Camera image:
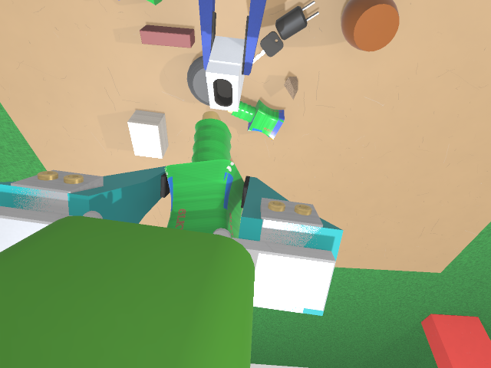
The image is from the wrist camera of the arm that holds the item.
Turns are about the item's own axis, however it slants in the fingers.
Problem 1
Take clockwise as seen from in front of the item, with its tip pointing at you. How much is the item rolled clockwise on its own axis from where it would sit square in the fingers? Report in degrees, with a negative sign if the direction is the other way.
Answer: +15

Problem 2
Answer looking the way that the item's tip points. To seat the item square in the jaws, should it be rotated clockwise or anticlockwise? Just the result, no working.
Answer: clockwise

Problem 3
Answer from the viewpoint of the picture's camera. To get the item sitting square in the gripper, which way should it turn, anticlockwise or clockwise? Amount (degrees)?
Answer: 15° clockwise
